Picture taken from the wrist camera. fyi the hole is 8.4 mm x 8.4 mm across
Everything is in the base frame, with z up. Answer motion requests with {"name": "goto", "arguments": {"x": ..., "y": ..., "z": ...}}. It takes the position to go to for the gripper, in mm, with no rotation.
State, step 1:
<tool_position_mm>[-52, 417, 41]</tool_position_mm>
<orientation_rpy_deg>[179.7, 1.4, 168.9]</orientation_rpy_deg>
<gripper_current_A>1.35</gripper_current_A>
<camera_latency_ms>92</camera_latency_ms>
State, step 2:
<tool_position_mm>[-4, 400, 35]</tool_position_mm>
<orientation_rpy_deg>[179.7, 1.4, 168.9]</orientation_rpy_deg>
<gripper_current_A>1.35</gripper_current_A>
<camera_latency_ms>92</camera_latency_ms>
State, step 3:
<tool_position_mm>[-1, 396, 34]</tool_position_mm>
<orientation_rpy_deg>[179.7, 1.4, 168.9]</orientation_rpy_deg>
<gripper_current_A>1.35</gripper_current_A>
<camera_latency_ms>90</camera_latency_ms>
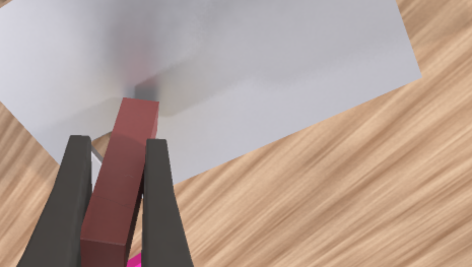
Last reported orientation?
[179.7, 1.4, 168.9]
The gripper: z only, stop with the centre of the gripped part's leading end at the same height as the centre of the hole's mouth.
{"name": "goto", "arguments": {"x": -1, "y": 396, "z": 31}}
